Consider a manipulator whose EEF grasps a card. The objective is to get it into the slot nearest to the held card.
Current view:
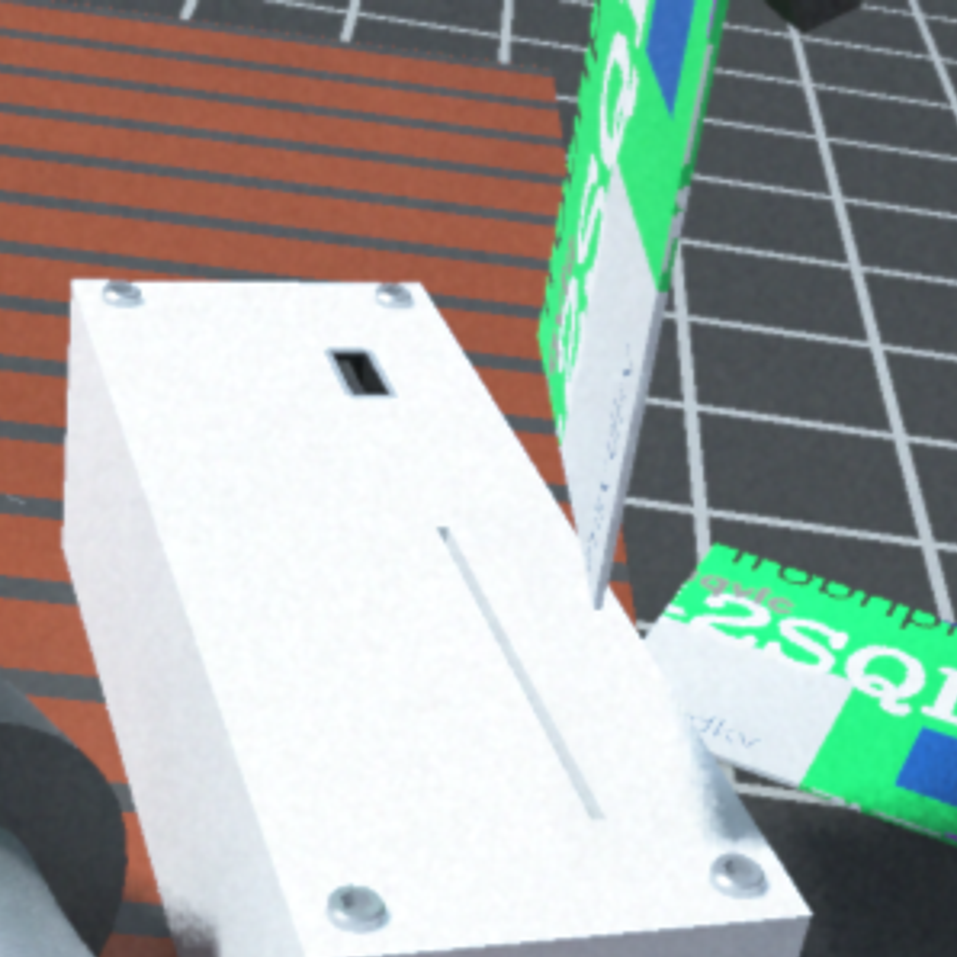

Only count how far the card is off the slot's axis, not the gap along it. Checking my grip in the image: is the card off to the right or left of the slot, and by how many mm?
Right, 1.6 mm

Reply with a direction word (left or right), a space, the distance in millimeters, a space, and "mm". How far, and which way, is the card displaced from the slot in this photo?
right 1.6 mm

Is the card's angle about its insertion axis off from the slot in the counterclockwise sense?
No.

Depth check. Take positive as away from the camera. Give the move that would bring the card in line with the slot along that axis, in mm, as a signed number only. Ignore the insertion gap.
+4.6
